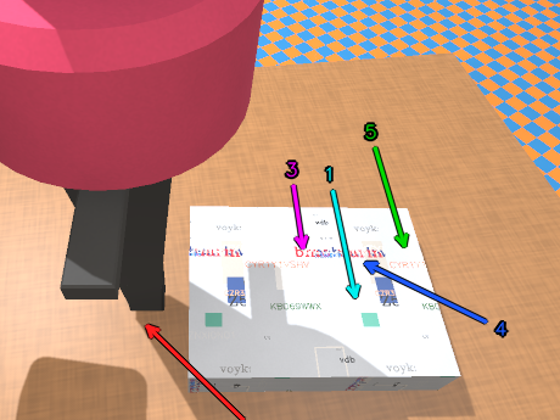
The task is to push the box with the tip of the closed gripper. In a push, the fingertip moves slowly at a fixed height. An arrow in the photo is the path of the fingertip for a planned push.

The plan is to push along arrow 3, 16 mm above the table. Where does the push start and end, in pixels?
From (293, 186) to (302, 247)

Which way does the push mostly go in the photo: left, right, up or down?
down

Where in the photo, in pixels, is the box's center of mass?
(306, 292)

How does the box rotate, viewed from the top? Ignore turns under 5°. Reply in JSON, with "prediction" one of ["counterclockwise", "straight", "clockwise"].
{"prediction": "straight"}
